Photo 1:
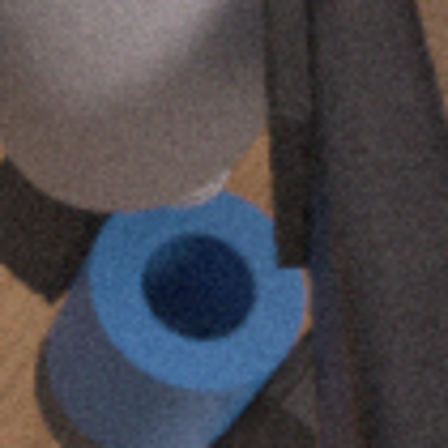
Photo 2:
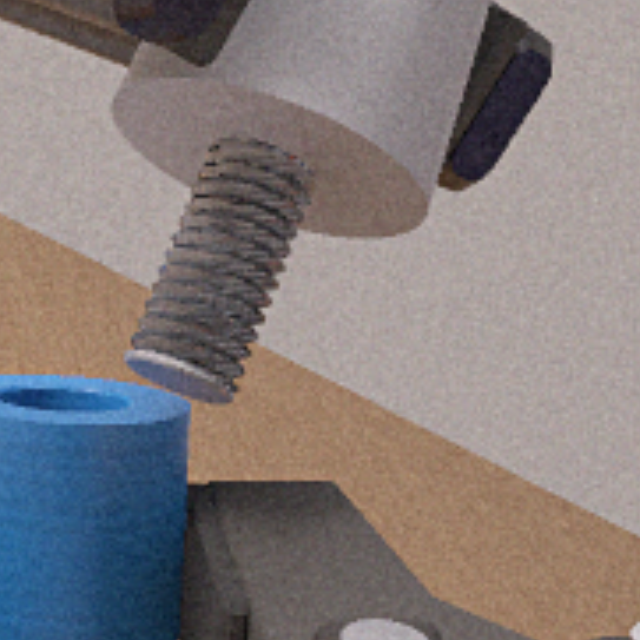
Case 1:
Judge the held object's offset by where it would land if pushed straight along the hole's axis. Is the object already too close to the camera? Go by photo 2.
Yes

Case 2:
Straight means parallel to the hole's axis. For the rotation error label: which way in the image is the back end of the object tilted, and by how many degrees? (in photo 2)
Right, 19.0°

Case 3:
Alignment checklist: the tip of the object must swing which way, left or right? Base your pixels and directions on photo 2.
right

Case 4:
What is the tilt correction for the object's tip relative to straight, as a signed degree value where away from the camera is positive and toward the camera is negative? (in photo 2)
+20.9°

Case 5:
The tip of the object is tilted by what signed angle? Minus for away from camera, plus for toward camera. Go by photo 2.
+20.9°

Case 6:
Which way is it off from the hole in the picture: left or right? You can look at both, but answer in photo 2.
Right

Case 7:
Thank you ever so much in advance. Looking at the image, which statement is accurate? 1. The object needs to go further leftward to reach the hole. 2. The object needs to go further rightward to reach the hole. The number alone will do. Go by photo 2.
1
